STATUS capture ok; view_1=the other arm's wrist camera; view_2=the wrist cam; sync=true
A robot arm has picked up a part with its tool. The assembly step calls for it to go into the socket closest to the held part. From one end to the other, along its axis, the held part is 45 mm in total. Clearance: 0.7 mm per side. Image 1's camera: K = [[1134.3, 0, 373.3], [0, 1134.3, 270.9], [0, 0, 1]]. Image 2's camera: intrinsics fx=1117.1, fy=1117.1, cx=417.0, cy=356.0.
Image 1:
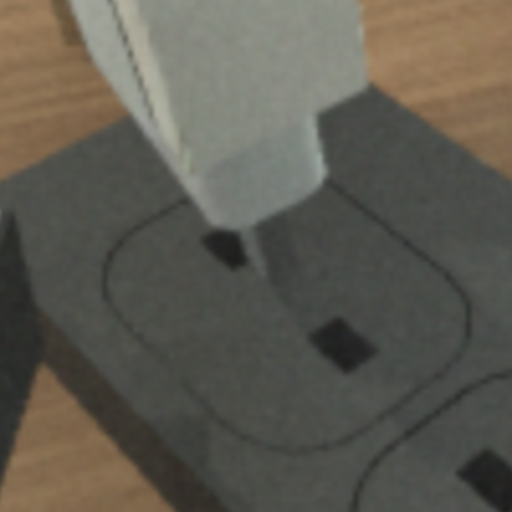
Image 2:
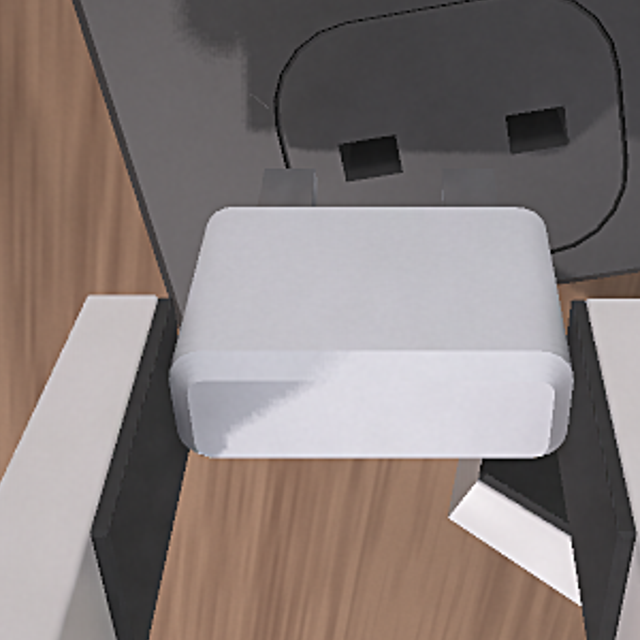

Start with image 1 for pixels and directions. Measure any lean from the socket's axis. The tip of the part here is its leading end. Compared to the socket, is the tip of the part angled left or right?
Right.
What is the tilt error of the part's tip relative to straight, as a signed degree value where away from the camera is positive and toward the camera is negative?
+4.1°
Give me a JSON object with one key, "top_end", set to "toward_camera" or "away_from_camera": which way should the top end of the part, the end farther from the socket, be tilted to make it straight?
{"top_end": "away_from_camera"}
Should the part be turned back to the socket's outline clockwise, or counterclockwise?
counterclockwise
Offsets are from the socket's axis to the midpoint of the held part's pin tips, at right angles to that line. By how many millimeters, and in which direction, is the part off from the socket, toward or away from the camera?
8 mm away from the camera
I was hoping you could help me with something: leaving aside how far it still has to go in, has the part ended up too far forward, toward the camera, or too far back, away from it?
back
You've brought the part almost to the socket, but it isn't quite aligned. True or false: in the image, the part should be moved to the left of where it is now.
False
